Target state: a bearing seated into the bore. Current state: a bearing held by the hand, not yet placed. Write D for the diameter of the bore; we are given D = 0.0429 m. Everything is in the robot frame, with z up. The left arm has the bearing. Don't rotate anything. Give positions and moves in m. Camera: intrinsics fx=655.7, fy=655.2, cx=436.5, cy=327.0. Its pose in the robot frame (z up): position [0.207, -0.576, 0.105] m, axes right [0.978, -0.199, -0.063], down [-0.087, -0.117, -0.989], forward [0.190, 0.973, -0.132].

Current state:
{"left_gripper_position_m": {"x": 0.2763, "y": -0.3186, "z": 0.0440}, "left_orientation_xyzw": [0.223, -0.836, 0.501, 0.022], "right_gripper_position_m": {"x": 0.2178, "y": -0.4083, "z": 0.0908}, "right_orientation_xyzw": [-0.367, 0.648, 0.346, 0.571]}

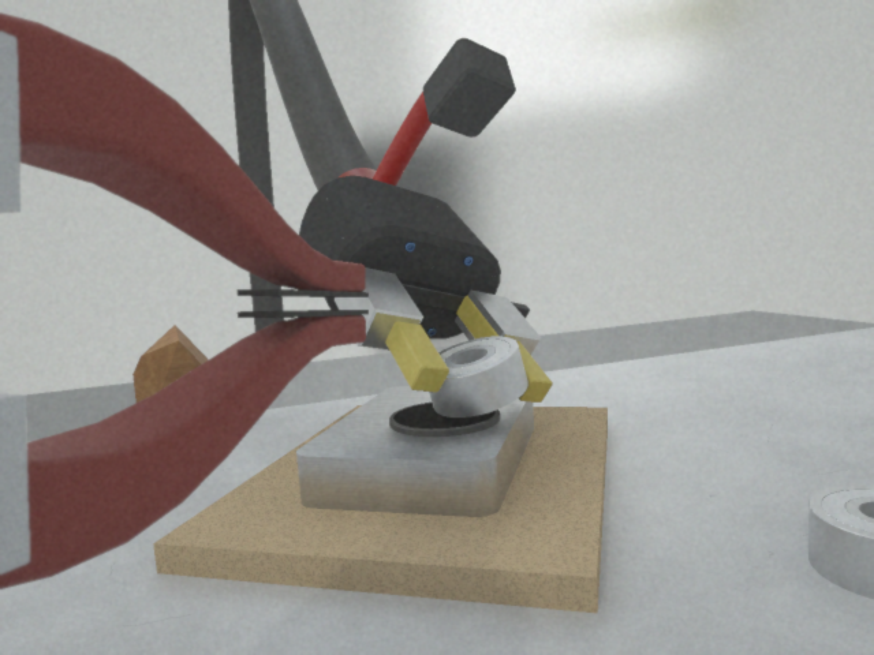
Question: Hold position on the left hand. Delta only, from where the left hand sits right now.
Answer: {"x": 0.0000, "y": 0.0000, "z": 0.0000}

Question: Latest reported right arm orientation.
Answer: [-0.367, 0.648, 0.346, 0.571]
